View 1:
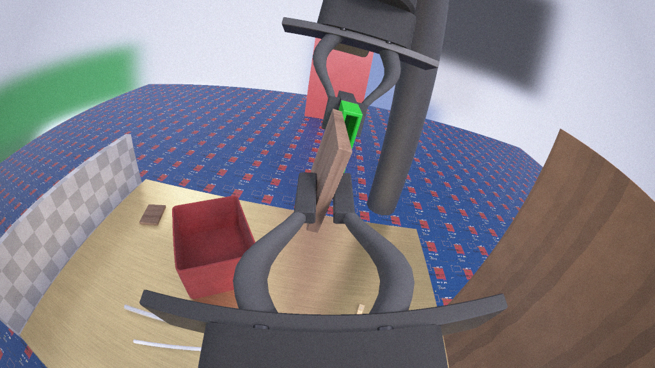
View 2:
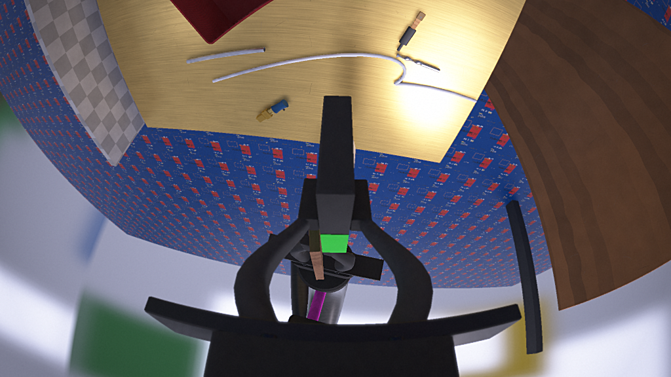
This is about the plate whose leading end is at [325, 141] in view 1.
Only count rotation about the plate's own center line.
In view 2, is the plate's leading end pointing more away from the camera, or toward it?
toward
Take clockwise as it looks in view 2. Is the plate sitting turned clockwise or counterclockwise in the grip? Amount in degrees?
counterclockwise, 18°
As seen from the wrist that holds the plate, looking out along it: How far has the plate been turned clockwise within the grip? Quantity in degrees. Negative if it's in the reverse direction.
18
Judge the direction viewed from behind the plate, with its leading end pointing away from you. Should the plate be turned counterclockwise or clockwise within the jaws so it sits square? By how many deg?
counterclockwise, 18°
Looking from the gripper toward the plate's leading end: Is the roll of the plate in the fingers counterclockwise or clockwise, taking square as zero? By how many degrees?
clockwise, 18°
